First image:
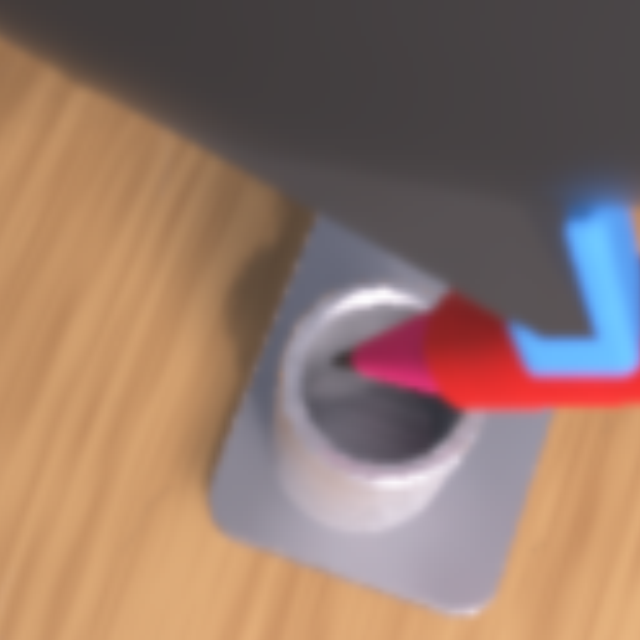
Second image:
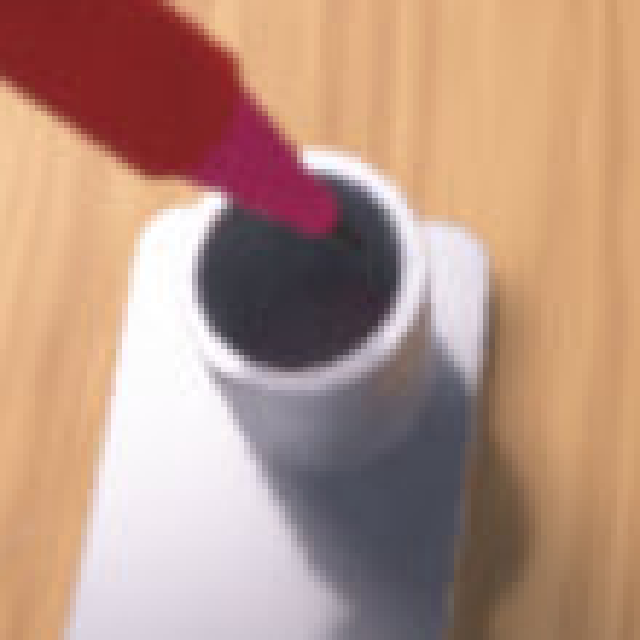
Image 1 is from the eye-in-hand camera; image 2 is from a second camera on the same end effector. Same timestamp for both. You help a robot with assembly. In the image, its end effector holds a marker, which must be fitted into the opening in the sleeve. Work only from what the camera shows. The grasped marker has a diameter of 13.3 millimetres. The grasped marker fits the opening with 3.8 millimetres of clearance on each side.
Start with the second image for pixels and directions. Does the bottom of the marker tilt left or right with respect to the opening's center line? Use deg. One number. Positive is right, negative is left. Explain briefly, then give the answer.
Bottom at [361, 245]
30 mm back along its center line: [171, 102]
If it were straight, that would be at [331, 104]
The difference has a component of 156.2 px left
At about 12.07 px/mm, that's 156.2 / 12.07 = 12.9 mm
Its rear end leans asin(12.9 / 30) = 25° that way, so its bottom points right
Final answer: 25
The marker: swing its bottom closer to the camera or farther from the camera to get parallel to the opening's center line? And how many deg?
13° farther
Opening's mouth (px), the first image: [386, 379]
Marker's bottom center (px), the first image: [335, 361]
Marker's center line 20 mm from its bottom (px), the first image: [429, 351]
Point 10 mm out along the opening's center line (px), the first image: [396, 354]
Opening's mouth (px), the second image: [299, 268]
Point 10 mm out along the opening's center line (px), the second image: [287, 230]
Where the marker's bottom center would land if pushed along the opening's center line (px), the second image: [364, 259]
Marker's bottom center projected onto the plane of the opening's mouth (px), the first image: [332, 370]
